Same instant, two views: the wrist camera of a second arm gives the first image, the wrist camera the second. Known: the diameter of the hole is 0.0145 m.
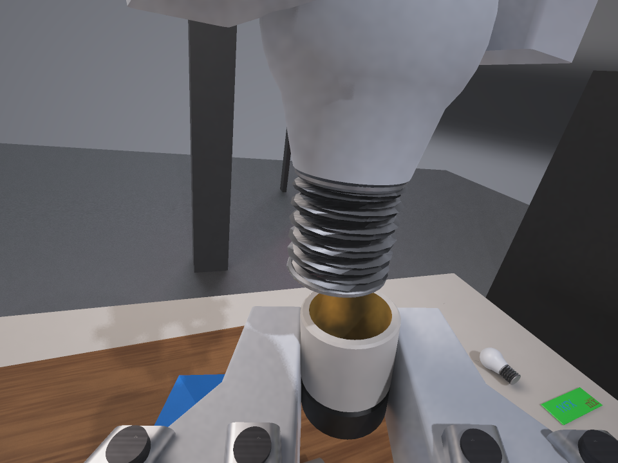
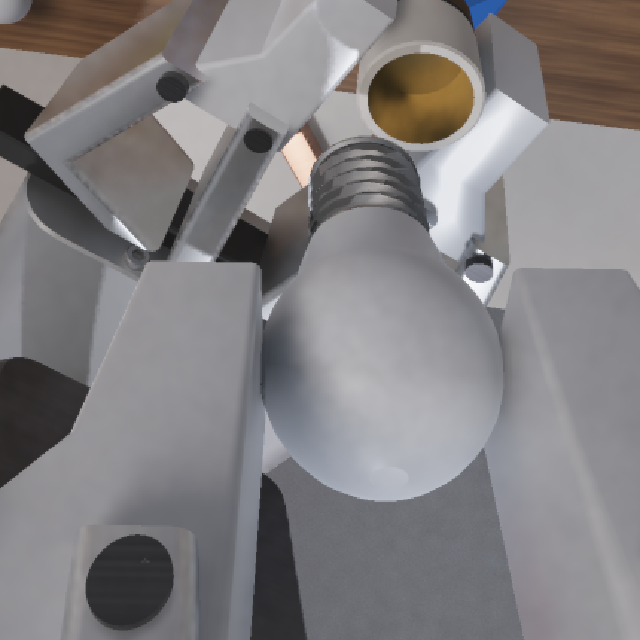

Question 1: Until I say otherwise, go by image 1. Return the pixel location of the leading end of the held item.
(336, 270)
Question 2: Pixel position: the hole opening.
(350, 310)
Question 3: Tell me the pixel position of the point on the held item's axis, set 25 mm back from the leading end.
(365, 66)
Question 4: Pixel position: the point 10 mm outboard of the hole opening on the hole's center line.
(353, 260)
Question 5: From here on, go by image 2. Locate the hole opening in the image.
(420, 100)
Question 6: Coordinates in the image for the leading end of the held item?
(363, 178)
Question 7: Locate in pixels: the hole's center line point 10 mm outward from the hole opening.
(421, 140)
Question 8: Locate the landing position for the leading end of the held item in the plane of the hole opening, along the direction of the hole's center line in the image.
(367, 124)
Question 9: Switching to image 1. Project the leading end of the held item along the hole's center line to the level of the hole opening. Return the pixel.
(332, 341)
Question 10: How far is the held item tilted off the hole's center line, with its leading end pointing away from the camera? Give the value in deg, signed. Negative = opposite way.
-3.1
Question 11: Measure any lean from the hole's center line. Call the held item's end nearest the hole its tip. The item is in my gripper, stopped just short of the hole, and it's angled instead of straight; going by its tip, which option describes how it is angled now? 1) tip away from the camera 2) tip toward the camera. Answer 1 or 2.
2
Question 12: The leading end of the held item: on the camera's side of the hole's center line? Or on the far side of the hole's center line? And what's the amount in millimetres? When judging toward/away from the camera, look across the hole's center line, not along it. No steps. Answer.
camera's side, 8 mm
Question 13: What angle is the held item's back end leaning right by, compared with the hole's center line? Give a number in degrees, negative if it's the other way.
+4.6
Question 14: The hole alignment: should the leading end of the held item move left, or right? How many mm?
right, 2 mm
